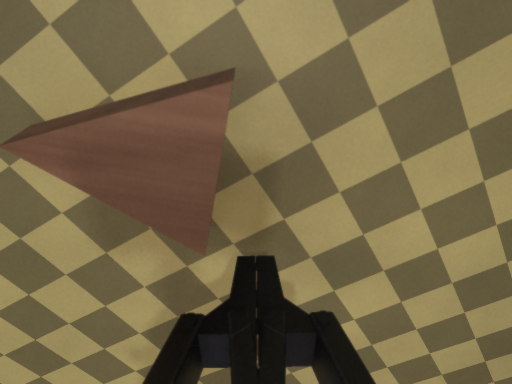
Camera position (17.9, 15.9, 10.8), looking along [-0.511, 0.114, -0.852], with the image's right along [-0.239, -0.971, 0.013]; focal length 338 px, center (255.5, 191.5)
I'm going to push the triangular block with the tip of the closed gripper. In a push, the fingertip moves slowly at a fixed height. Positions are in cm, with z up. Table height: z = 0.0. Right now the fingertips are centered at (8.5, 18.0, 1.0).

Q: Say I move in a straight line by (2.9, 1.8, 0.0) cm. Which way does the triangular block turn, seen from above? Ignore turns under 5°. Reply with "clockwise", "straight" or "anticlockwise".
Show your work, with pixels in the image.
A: The push goes from (256, 272) to (187, 224).
In the image, it goes mostly left.
The center of mass is at (154, 158).
The push's line passes below the center of mass.
Pushing left, below the center of mass, turns it clockwise.
Answer: clockwise

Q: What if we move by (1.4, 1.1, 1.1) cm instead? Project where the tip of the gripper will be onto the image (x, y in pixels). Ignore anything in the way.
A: (217, 273)
